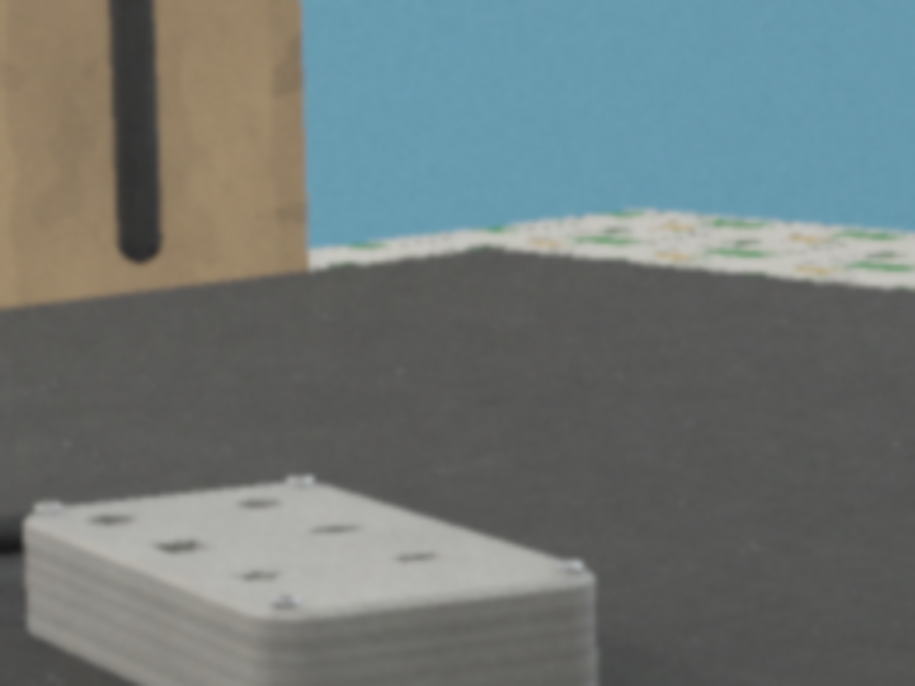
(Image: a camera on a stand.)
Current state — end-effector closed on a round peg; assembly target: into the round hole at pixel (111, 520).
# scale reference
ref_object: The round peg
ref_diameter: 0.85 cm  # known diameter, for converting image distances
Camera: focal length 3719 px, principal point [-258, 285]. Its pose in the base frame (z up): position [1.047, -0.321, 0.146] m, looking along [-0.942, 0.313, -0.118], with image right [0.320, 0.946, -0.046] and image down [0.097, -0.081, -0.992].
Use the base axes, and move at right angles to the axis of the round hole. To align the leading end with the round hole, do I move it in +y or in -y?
-y
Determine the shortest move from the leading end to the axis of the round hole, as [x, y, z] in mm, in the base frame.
[10.1, -11.9, 0.0]
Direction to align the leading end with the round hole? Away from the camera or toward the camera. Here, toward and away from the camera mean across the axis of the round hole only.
toward
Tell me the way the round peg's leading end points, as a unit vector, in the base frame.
[0.00, 0.00, -1.00]
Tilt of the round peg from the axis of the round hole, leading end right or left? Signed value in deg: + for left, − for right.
0
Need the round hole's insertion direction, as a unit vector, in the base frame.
[0.00, 0.00, -1.00]
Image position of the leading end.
[140, 263]
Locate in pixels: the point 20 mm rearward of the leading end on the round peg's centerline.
[136, 154]
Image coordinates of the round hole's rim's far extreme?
[111, 515]
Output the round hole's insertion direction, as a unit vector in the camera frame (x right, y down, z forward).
[0.05, 0.99, 0.12]
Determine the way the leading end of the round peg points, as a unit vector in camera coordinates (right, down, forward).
[0.05, 0.99, 0.12]
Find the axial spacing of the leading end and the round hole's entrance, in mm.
44.7 mm
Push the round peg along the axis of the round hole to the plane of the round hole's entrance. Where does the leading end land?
[148, 504]
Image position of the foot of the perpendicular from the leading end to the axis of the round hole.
[103, 274]
